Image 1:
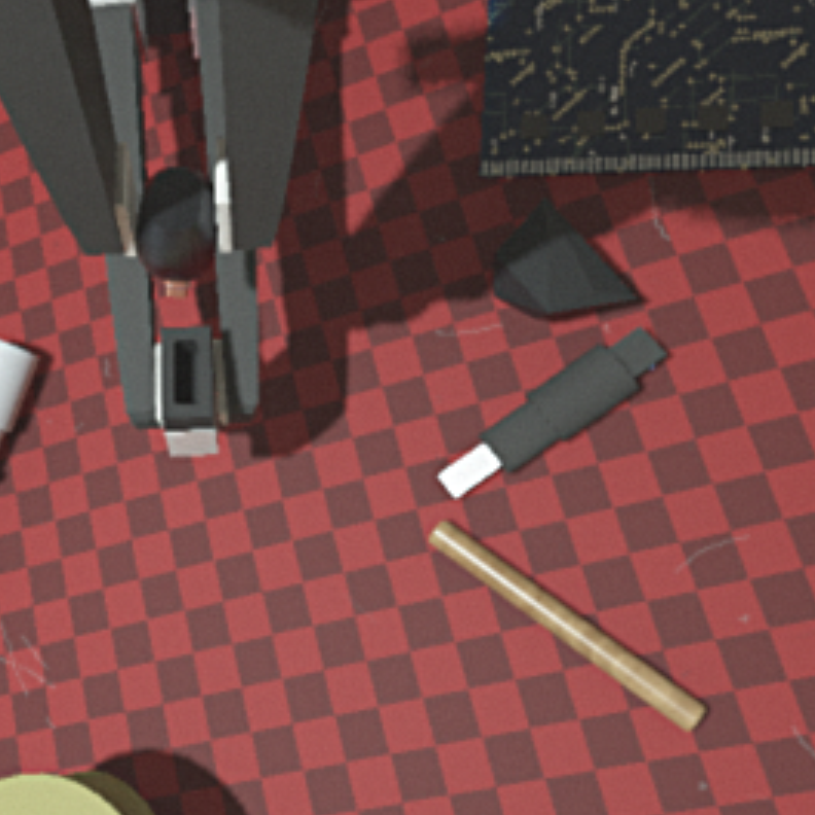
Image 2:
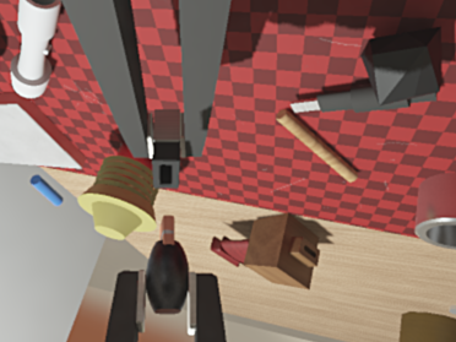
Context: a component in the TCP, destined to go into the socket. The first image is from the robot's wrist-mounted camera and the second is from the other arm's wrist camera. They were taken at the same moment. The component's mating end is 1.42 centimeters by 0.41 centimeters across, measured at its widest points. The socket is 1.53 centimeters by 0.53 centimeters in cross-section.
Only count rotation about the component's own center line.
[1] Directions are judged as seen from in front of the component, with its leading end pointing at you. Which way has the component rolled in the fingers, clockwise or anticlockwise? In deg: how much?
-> 7.4 degrees anticlockwise
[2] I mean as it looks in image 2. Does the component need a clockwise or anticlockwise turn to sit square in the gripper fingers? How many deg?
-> 7.4 degrees anticlockwise
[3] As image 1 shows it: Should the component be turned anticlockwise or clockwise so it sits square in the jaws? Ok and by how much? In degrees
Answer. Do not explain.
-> 7.4 degrees anticlockwise
